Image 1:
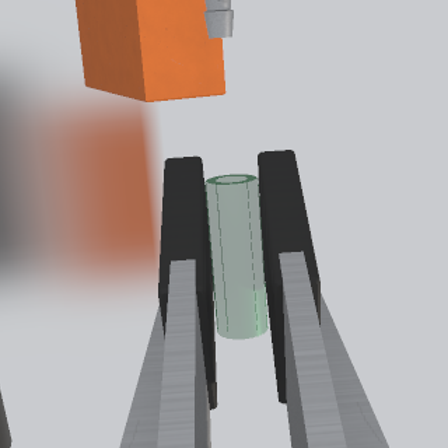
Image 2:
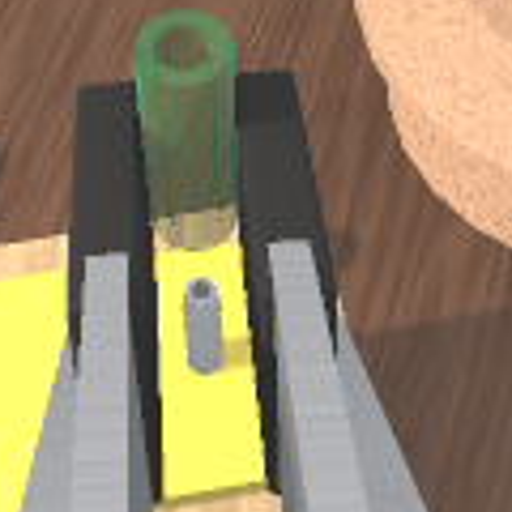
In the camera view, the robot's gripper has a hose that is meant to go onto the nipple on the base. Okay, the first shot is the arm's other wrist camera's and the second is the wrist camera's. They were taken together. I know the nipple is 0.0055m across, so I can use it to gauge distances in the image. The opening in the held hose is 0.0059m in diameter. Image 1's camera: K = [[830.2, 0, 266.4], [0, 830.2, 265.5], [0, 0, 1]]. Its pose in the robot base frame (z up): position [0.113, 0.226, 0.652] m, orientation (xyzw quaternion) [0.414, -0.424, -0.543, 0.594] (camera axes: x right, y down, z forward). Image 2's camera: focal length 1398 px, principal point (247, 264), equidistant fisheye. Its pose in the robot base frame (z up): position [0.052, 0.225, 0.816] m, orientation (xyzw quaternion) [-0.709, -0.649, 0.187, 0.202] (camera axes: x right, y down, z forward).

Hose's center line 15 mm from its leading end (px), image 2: (189, 138)
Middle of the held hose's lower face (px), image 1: (231, 179)
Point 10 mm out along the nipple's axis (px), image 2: (198, 250)
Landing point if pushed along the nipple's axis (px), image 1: (221, 38)
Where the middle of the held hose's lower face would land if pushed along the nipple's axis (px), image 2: (201, 323)
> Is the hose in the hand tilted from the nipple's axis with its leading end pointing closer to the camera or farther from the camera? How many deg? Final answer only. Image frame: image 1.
0 deg
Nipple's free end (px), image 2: (201, 290)
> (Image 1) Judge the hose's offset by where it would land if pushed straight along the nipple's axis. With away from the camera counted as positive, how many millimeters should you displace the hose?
5.1 mm
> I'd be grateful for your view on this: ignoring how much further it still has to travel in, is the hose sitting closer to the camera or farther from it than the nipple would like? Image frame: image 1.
closer
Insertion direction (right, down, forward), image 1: [-0.05, -0.95, -0.30]
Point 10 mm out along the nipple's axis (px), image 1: (224, 93)
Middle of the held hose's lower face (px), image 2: (195, 216)
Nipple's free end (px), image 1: (220, 37)
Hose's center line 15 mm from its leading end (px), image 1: (237, 256)
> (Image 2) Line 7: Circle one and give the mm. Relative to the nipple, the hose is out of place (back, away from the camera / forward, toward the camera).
Forward, toward the camera, 5.1 mm
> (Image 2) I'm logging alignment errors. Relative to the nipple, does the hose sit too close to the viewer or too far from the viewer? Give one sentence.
It sits too close to the viewer.
